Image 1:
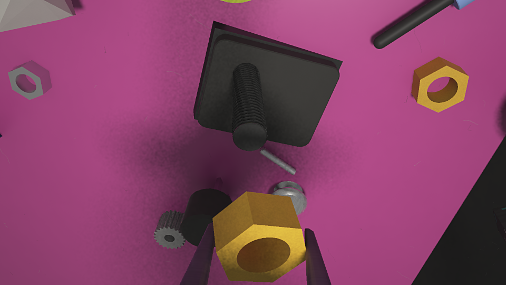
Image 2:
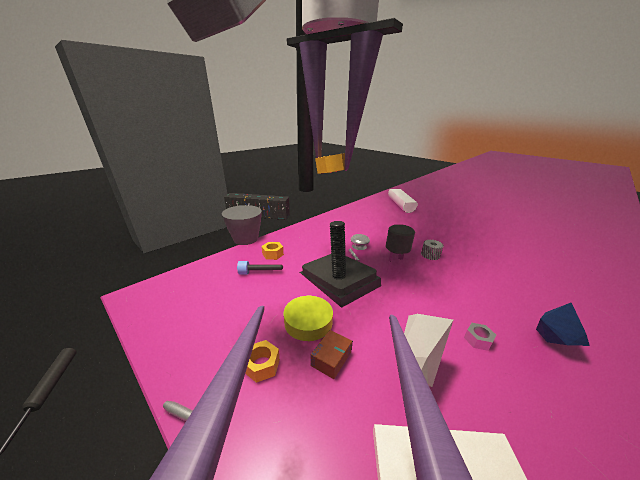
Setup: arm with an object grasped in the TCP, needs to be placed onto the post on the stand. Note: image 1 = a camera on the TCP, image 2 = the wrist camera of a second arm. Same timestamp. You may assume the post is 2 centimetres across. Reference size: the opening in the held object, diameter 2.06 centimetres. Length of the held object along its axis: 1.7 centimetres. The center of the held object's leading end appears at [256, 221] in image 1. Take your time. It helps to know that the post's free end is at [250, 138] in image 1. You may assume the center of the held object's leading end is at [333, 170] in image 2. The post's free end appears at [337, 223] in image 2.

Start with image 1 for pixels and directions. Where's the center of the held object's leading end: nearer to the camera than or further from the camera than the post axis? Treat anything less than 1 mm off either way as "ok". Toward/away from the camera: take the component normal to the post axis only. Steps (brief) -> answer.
Image 1: leading end at [256, 221], post at [250, 138]
Image 2: leading end at [333, 170], post at [337, 223]
Let g be the gap along the axis, d the offset away from image 1's camera, and s the offset to the right in image 1
s ≈ 0.3 mm
In image 1 it looks 34.6 mm out along the axis: 0.58 g + 0.81 d = 34.6
In image 2 it looks 60.0 mm out along the axis: 0.95 g + 0.26 d + 0.16 s = 60.0
Solving: g = 63.9 mm, d = -3.1 mm
Answer: nearer

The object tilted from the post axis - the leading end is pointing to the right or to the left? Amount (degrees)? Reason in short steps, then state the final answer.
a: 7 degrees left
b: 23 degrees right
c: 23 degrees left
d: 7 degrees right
Leading end at [256, 221]
10 mm back along its center line: [260, 241]
If it were straight, that would be at [257, 241]
The difference has a component of 3.1 px to the right
At about 2.56 px/mm, that's 3.1 / 2.56 = 1.2 mm
Its back end leans asin(1.2 / 10) = 7° that way, so its leading end points to the left
Answer: a

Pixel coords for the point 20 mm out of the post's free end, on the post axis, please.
[251, 160]

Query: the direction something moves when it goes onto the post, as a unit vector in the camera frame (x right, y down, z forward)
[-0.04, -0.60, 0.80]

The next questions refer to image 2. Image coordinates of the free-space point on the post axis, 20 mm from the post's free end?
[336, 207]

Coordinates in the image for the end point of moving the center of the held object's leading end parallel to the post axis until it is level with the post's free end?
[335, 223]

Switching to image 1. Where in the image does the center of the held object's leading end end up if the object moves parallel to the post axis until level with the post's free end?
[250, 132]

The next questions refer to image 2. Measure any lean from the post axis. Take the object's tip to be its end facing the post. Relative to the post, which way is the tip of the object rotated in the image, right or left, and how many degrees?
Right, 6 degrees

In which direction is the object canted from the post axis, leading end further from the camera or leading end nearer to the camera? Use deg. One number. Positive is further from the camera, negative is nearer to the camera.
-4

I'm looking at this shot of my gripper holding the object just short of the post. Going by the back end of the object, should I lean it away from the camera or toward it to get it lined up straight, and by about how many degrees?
Toward the camera, 4°
